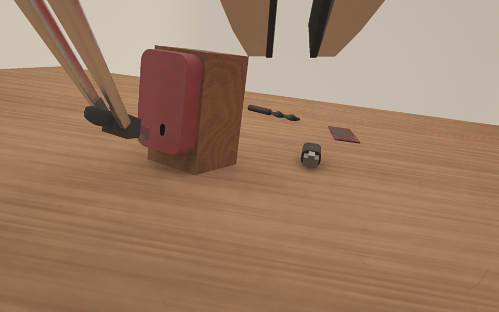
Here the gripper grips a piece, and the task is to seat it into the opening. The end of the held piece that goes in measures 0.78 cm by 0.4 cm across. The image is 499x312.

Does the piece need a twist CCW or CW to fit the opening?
It needs a 17° twist CW.
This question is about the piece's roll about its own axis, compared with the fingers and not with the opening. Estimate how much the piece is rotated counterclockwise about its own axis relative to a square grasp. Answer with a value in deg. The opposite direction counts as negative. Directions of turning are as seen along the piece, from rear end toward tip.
+17
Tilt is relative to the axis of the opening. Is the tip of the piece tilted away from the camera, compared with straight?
Yes
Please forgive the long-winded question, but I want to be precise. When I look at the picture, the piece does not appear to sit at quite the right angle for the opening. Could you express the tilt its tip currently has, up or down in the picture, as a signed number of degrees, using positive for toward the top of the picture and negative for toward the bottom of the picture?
-19°
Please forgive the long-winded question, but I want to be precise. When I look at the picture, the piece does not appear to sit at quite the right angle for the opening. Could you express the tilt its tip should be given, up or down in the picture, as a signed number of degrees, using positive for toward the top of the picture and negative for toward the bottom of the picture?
+19°
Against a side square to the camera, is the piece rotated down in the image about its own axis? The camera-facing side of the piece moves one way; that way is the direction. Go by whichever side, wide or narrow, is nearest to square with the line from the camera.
no
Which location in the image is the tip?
(147, 134)
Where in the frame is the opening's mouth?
(162, 129)
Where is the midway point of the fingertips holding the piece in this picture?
(116, 122)
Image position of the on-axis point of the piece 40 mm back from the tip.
(97, 116)
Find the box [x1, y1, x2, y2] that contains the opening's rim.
[159, 123, 164, 135]
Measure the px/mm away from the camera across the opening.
1.1
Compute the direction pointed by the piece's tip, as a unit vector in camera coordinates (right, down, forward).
[0.47, 0.20, 0.86]
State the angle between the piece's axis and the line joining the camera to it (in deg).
44°
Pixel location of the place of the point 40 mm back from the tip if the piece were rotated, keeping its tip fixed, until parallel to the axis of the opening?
(91, 141)
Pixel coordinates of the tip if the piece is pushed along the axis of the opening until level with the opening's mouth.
(162, 132)
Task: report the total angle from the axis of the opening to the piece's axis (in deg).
20°
